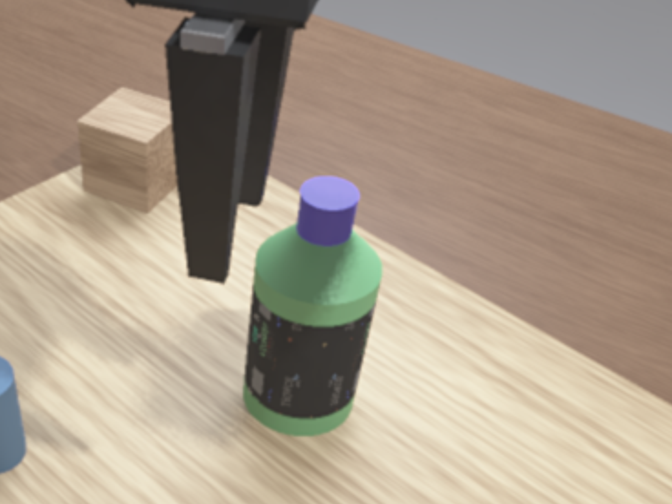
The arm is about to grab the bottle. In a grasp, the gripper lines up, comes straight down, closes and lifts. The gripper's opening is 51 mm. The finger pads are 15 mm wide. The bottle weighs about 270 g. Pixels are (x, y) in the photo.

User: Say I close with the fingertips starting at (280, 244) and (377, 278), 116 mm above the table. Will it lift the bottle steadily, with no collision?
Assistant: No.
